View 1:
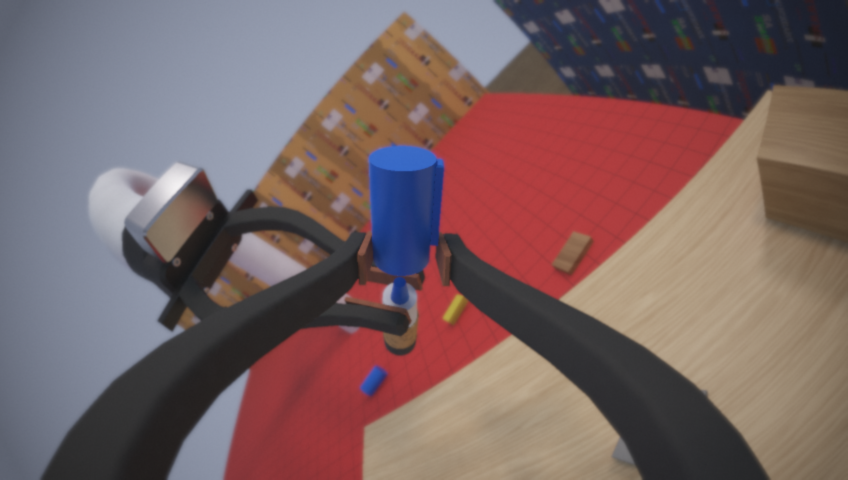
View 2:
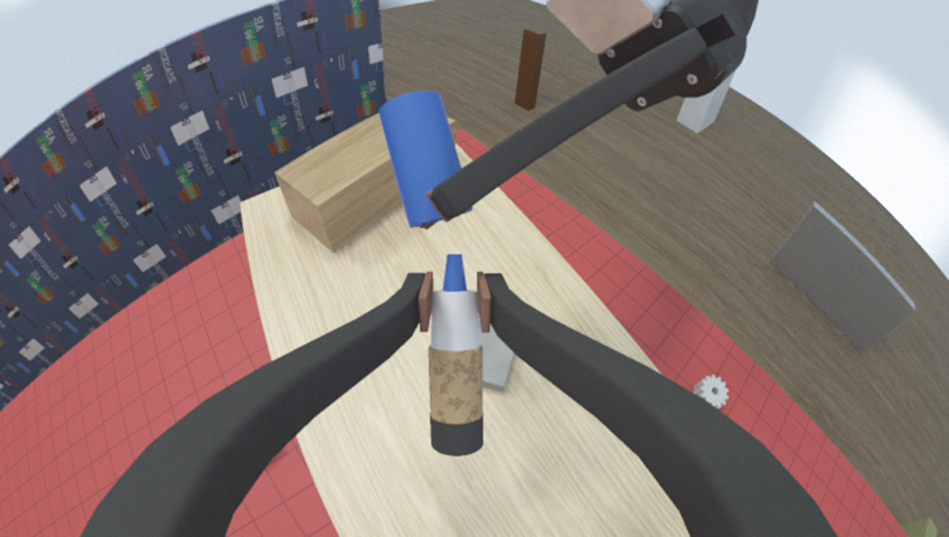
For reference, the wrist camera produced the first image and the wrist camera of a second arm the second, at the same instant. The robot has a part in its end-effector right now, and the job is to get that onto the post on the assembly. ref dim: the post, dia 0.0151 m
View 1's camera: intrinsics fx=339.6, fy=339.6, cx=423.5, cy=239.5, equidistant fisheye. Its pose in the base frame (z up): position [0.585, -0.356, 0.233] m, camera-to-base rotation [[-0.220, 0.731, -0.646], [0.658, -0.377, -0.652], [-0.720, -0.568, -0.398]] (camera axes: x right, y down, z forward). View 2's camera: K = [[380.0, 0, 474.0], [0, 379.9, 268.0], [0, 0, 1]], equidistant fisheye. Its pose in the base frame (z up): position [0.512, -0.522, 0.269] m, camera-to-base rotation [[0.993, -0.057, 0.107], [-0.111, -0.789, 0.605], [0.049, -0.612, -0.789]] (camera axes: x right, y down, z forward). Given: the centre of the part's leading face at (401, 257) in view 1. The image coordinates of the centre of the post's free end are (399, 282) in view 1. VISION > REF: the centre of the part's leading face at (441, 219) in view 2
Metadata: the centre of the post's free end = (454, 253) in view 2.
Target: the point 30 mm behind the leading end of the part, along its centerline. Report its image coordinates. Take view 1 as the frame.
(402, 180)
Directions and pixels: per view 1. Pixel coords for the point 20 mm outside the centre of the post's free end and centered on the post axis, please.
(399, 250)
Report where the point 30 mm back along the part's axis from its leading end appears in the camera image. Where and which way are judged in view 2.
(415, 126)
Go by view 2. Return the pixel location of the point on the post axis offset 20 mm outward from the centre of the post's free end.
(454, 188)
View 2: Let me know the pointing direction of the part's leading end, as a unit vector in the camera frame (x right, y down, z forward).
[0.27, 0.96, 0.11]
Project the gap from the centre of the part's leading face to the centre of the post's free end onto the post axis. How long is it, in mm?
10.3 mm
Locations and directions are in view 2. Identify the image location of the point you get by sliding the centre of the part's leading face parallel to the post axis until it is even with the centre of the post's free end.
(441, 253)
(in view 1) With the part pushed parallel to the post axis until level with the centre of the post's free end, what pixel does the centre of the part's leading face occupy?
(401, 273)
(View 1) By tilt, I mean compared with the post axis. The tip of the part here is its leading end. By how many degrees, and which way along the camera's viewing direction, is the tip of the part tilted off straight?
16° toward the camera
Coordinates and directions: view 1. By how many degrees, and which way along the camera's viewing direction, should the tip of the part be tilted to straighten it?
16° away from the camera
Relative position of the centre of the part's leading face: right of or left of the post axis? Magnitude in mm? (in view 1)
right, 0.6 mm
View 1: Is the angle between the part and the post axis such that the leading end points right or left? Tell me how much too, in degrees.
0 deg
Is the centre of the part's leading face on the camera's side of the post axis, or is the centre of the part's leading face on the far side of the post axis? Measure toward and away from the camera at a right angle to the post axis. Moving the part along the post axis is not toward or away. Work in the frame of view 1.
far side
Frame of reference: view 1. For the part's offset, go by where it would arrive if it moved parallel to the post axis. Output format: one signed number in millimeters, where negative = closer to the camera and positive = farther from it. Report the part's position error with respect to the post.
3.9
